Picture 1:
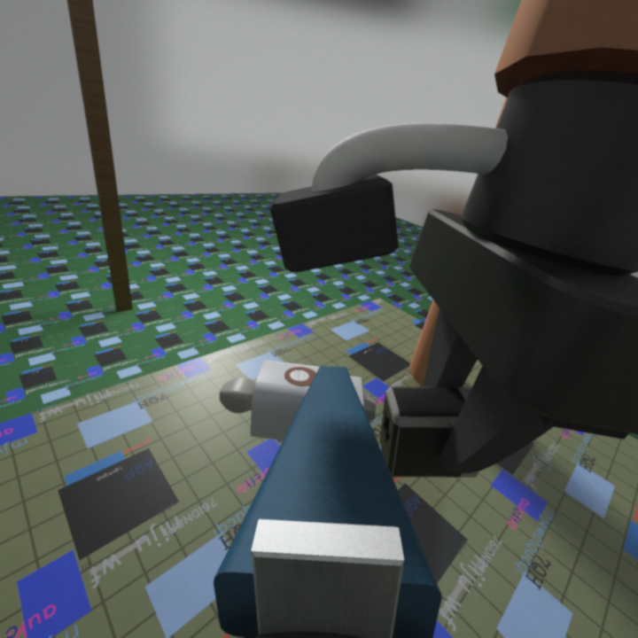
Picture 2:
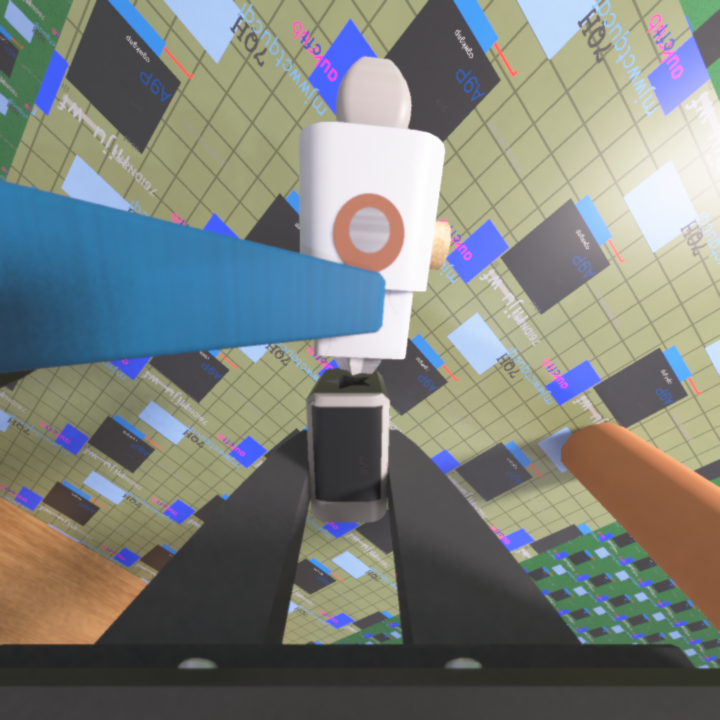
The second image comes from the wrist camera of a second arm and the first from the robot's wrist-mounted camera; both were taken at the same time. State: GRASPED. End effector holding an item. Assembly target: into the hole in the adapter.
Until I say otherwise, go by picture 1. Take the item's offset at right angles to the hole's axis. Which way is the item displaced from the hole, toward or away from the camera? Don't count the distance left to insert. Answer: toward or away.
toward
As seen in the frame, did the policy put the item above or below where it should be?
Above
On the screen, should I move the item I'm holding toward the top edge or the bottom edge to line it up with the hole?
bottom
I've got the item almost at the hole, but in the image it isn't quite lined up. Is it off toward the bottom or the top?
top
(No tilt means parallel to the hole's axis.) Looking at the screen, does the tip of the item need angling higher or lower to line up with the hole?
Higher
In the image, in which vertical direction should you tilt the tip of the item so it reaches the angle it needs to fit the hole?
Up
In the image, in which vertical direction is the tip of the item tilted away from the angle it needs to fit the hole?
Down
